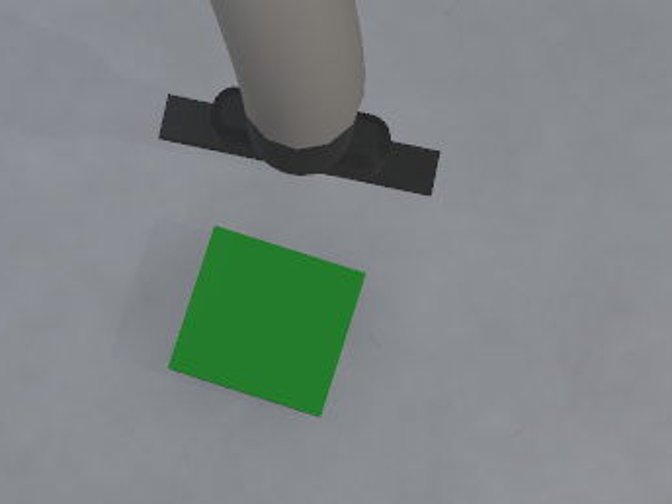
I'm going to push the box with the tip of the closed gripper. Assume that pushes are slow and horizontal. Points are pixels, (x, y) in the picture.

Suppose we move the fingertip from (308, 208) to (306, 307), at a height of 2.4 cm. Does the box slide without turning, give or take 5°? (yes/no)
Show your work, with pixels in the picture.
In the picture, it goes mostly down.
The center of mass is at (267, 322).
The push's line passes right of the center of mass.
Pushing down, right of the center of mass, turns it clockwise.
Answer: no
